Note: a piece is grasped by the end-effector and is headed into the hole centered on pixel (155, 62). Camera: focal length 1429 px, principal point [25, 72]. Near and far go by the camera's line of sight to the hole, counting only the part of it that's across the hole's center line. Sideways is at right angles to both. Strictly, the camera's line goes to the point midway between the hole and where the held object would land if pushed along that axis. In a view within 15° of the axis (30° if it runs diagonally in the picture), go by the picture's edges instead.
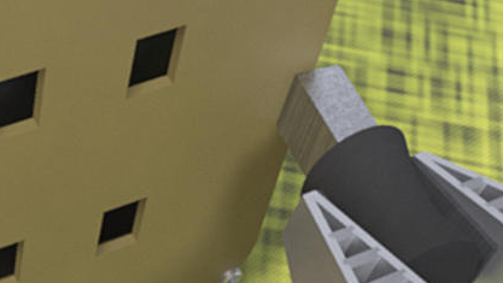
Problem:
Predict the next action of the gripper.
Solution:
Swing the piece's tail end 5° to the right and 3° away from the viewer, pivoting on its tip. Roll it 3° anticlockwise, as seen from its tail end. Shift the piece 20.4 mm to the left and 43.3 mm toward the viewer. Then guide it straight in.
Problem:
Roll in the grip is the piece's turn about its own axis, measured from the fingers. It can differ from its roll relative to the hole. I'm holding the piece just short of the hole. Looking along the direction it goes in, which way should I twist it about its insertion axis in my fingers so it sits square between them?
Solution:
Clockwise
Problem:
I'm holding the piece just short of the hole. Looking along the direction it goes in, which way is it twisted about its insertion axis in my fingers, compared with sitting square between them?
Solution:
Counterclockwise
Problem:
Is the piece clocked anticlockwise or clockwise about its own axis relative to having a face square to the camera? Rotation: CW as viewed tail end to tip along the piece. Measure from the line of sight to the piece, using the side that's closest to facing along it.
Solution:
Clockwise
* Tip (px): [306, 94]
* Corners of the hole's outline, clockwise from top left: [136, 39], [186, 24], [173, 84], [125, 99]
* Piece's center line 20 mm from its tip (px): [350, 166]
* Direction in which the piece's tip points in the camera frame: [-0.33, -0.72, 0.61]
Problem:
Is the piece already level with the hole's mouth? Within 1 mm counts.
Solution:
Yes
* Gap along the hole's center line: 0.7 mm
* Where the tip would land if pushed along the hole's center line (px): [304, 92]
